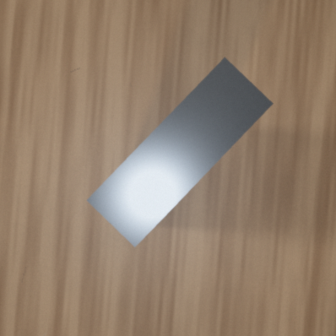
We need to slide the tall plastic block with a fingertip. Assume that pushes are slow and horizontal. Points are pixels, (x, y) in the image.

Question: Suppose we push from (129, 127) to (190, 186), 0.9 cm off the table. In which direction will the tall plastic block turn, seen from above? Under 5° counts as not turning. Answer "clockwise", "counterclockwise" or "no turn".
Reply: clockwise
